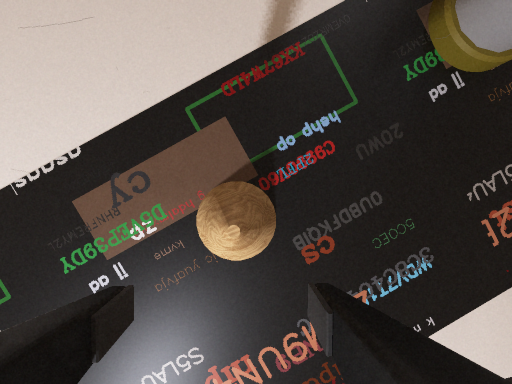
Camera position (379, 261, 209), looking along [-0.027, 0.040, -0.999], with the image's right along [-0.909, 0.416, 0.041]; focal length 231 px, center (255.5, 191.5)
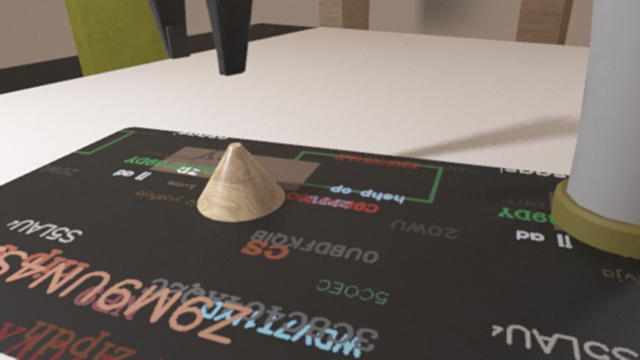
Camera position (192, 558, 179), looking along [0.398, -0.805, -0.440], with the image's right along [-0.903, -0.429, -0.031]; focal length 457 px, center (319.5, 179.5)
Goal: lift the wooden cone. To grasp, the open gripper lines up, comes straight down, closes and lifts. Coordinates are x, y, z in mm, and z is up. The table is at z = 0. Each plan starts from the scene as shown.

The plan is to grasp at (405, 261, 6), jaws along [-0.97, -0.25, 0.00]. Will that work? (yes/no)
no

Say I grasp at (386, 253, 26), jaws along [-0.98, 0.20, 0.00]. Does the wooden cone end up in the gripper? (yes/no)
no
